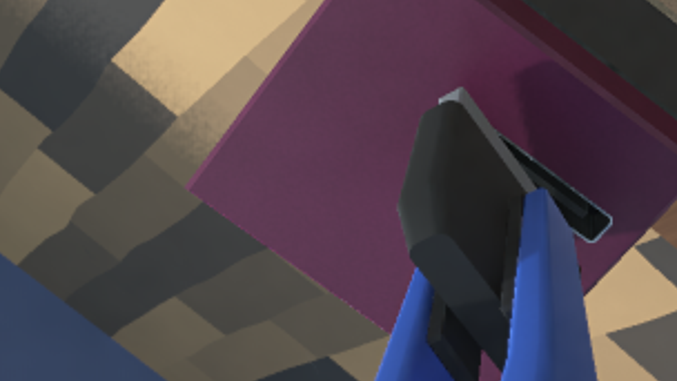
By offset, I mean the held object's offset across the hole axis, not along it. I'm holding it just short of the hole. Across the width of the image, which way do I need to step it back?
To the right.
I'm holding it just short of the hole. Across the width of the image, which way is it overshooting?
To the left.
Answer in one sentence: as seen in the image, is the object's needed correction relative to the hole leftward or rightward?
Its needed correction is rightward.
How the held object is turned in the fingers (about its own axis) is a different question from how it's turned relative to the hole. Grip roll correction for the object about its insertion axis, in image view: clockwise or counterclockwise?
clockwise
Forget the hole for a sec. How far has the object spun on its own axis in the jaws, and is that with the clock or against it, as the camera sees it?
3.8 degrees against the clock
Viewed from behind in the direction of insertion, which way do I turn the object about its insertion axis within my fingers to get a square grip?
Clockwise
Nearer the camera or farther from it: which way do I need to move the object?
Farther from it.
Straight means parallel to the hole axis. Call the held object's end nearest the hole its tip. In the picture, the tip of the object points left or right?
left
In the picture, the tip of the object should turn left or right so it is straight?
right
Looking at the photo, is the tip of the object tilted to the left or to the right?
To the left.
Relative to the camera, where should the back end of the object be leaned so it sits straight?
Toward the camera
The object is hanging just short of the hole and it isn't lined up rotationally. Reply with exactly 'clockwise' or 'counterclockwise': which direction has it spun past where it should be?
clockwise
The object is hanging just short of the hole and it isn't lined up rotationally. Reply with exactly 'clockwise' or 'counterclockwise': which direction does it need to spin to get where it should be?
counterclockwise
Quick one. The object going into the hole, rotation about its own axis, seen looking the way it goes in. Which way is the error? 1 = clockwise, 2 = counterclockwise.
1
